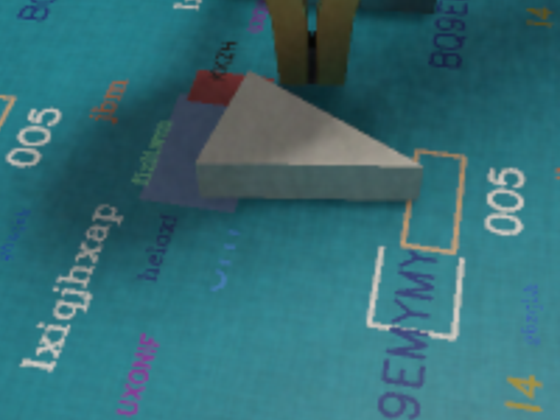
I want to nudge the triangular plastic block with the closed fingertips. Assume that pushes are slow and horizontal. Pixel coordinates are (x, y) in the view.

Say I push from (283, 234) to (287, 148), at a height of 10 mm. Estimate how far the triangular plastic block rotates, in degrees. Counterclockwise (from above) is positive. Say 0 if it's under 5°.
0

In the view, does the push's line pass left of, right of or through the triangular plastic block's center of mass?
Through it
